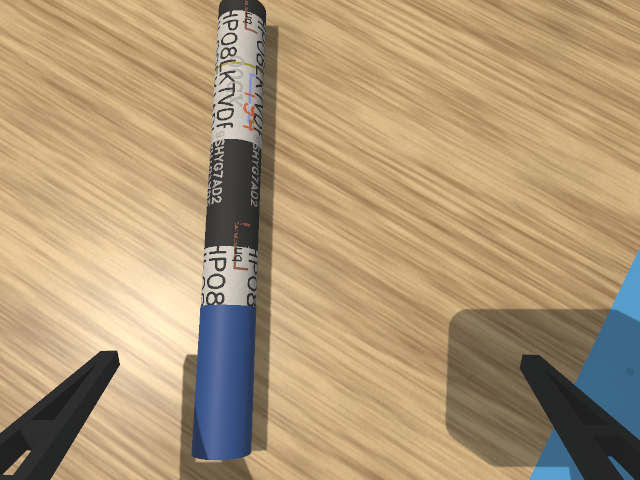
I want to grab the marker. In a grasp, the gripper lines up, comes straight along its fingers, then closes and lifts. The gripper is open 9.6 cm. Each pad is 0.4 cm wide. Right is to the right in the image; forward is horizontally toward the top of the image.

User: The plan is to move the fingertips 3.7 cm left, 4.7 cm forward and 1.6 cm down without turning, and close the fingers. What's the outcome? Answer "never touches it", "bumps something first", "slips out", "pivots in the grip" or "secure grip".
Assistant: slips out

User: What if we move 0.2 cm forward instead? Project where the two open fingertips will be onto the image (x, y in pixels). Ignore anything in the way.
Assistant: [119, 349] and [520, 352]

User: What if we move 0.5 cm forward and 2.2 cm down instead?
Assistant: [151, 339] and [487, 342]
